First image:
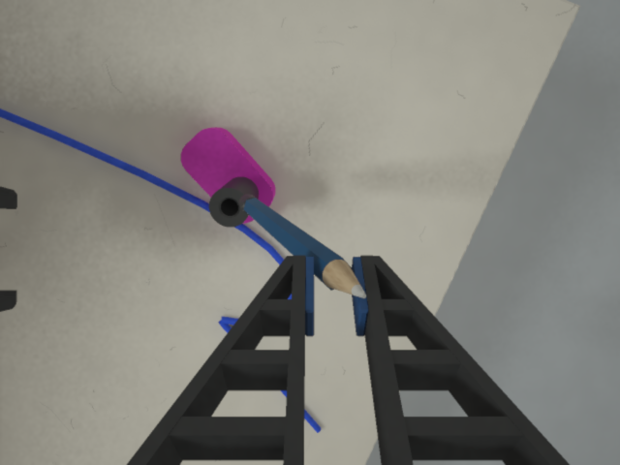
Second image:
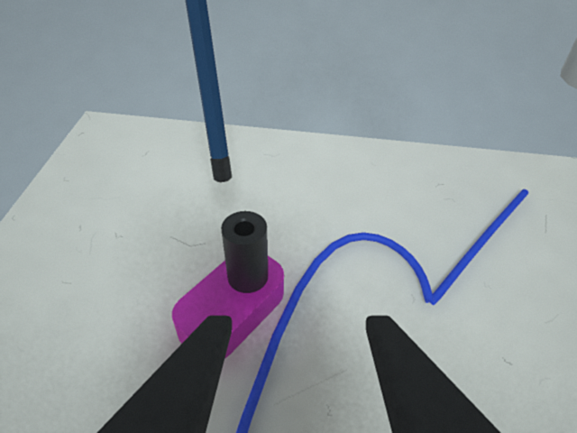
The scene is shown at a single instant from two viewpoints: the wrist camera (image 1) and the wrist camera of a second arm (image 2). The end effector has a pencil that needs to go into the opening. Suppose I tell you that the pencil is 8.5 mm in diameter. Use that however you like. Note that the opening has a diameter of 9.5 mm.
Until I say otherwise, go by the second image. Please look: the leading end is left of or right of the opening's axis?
left
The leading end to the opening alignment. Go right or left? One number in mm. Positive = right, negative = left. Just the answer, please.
7.5
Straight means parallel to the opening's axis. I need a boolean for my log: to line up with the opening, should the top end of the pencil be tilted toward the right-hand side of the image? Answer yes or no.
yes
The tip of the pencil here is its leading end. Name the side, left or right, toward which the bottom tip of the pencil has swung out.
right
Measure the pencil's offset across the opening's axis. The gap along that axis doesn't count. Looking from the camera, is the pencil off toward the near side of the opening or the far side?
Far side
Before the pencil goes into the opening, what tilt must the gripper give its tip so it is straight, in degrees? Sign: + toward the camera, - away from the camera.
-21°
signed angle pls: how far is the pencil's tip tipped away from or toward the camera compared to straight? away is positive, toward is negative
-21°
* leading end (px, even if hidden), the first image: [247, 202]
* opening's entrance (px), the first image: [229, 207]
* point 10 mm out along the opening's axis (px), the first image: [225, 212]
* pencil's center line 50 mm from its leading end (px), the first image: [277, 226]
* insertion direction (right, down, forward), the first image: [0.00, -0.29, 0.96]
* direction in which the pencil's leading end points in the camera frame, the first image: [-0.36, -0.24, 0.90]
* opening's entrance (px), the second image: [244, 227]
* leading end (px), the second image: [223, 179]
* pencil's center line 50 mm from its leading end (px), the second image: [205, 64]
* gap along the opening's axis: 19.2 mm
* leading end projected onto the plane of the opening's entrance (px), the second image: [226, 209]
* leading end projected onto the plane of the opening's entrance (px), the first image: [253, 194]
